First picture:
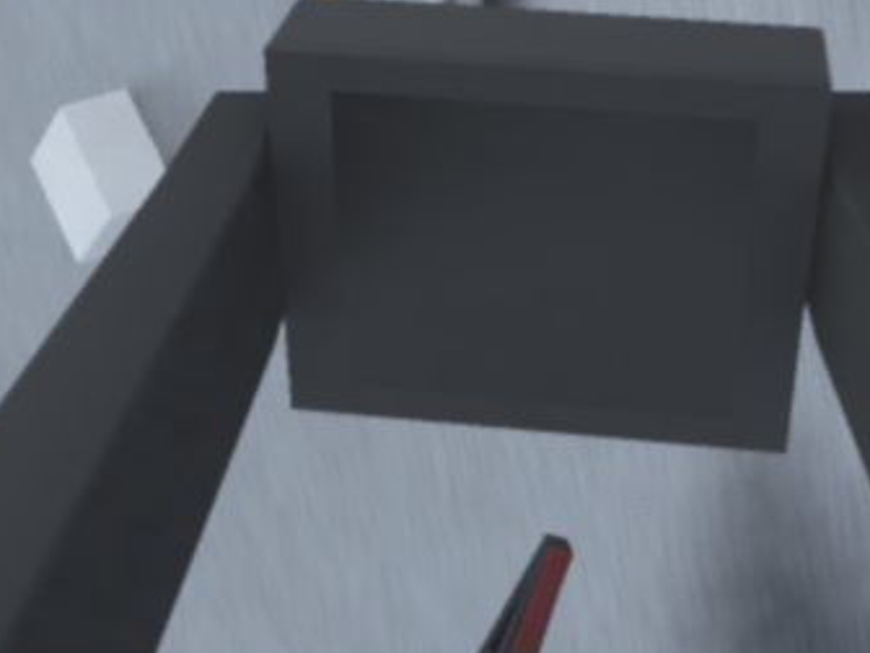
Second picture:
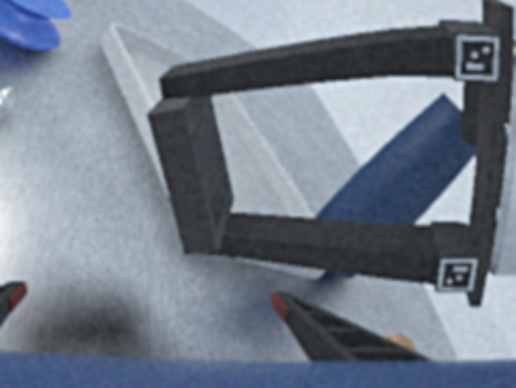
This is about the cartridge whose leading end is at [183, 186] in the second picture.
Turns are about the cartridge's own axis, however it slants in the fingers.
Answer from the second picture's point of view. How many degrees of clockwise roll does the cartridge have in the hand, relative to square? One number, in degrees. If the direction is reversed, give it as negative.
-6
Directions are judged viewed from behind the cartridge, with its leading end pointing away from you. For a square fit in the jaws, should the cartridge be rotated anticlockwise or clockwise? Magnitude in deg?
6° anticlockwise
